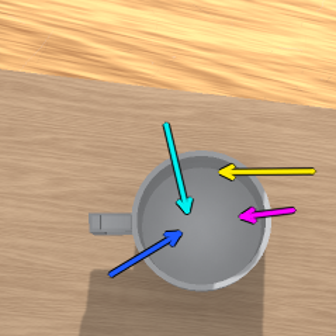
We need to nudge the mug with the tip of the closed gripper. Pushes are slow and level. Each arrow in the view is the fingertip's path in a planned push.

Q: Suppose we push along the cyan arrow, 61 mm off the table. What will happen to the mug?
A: It slides along with almost no turn.
